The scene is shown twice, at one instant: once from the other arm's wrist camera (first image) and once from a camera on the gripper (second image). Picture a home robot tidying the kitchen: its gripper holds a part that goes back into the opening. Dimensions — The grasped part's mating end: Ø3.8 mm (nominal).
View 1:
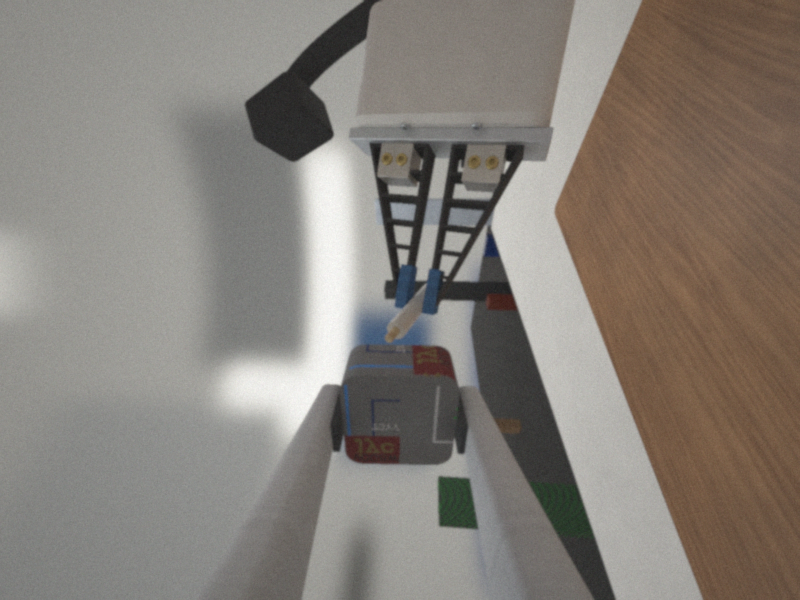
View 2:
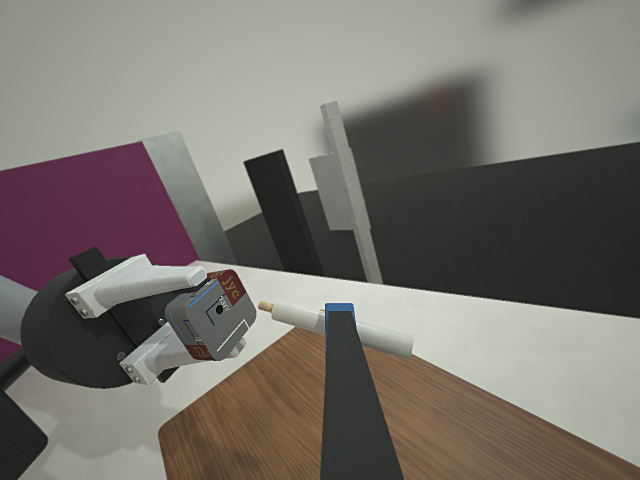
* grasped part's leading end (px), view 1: [388, 339]
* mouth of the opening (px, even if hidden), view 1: [389, 382]
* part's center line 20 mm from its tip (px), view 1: [405, 318]
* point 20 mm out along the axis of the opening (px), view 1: [391, 349]
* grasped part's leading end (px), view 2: [260, 305]
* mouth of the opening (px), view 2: [219, 309]
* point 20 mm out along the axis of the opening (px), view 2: [249, 307]
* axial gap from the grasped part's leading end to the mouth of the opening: 28 mm
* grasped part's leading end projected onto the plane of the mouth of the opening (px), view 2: [217, 308]
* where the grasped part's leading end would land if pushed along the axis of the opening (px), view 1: [385, 381]
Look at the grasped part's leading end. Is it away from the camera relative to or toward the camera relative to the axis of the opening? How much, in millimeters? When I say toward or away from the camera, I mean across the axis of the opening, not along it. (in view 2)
toward, 1 mm
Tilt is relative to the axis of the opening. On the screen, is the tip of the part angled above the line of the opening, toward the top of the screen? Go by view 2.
Yes
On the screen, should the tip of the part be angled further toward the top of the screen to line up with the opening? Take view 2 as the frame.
No
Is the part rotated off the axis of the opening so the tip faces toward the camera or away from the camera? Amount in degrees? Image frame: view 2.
toward, 13°
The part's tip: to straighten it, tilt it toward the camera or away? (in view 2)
Away, by 13°.
